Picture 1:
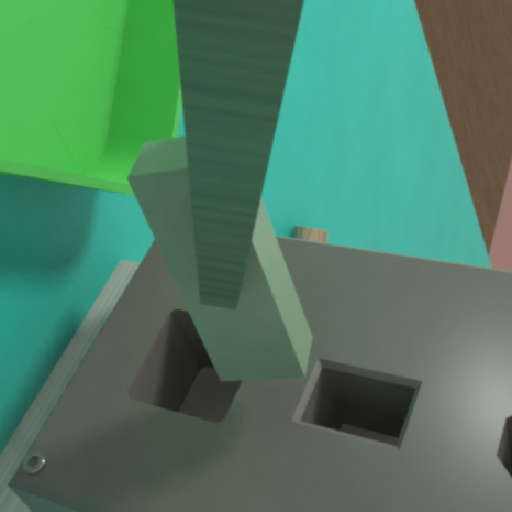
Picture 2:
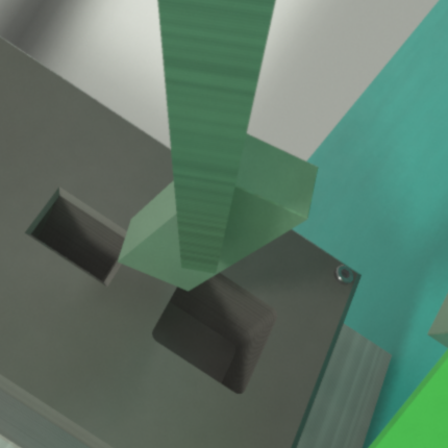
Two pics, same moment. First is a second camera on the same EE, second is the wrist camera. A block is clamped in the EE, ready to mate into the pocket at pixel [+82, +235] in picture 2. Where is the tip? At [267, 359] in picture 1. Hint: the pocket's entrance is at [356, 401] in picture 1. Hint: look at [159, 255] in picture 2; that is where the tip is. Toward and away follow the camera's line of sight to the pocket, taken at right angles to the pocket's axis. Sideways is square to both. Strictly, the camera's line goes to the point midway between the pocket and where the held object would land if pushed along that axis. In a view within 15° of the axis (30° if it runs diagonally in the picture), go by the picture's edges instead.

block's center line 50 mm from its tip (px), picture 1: [185, 163]
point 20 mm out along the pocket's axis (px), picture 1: [337, 344]
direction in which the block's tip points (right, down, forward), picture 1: [0.33, 0.78, 0.53]
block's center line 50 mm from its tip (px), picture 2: [264, 177]
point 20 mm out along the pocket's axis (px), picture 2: [107, 194]
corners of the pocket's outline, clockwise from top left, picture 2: [60, 192], [131, 239], [105, 280], [31, 232]
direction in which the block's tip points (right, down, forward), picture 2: [-0.39, 0.37, 0.84]
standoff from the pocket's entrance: 9.7 mm
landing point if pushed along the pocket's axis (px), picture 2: [145, 273]
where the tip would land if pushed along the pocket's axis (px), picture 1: [278, 385]
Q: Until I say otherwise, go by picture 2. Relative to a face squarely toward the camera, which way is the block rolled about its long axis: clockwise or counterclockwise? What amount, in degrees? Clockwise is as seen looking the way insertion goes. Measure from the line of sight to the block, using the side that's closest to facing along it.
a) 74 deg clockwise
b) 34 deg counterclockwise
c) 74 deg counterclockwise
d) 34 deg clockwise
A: b
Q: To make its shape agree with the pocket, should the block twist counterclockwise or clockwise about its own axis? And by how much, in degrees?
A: clockwise, 15 deg
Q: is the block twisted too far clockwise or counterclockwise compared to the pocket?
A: counterclockwise
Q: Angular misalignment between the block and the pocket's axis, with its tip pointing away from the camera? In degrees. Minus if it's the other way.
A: +7
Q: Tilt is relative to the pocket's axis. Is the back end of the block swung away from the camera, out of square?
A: No
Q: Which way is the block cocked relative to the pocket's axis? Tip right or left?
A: left
